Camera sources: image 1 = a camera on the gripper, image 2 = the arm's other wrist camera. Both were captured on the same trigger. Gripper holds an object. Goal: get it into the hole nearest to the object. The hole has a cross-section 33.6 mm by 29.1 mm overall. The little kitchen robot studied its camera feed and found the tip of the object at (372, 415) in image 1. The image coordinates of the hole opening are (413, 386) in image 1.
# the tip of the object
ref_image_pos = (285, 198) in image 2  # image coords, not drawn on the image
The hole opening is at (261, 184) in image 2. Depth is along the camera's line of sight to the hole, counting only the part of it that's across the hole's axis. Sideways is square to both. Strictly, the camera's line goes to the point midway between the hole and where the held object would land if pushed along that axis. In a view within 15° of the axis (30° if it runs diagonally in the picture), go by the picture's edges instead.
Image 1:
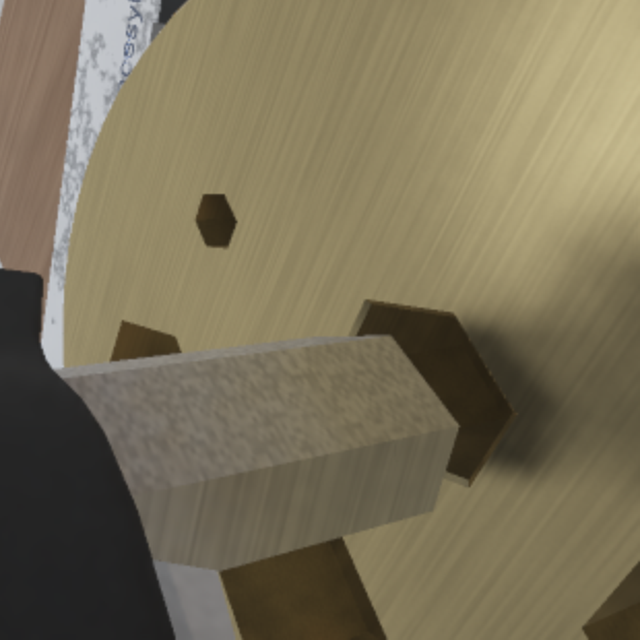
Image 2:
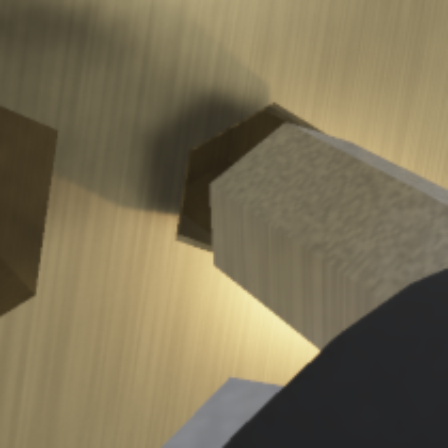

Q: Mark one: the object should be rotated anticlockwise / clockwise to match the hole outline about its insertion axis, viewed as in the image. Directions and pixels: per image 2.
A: clockwise
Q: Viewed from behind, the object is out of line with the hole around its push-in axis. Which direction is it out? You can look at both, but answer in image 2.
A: Counterclockwise
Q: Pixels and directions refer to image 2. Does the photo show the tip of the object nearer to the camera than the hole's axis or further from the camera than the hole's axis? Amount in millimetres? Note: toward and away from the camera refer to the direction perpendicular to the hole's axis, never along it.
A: nearer, 3.3 mm
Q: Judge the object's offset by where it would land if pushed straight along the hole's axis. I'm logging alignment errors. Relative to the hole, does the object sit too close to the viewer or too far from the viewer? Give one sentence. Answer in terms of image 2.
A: It sits too close to the viewer.
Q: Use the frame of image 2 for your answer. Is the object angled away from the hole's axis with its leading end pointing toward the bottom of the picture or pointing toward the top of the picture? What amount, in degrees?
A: up, 1°
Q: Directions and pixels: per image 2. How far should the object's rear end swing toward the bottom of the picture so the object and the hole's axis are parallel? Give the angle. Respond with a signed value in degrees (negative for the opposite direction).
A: -1
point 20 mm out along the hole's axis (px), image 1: (337, 401)
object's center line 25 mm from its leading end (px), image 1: (268, 435)
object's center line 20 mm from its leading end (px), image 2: (345, 235)
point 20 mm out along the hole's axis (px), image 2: (316, 216)
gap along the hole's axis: 13.2 mm
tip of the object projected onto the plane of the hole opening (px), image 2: (249, 177)
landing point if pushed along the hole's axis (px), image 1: (421, 404)
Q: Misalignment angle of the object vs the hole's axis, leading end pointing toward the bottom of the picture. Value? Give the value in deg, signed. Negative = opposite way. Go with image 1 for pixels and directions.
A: 1
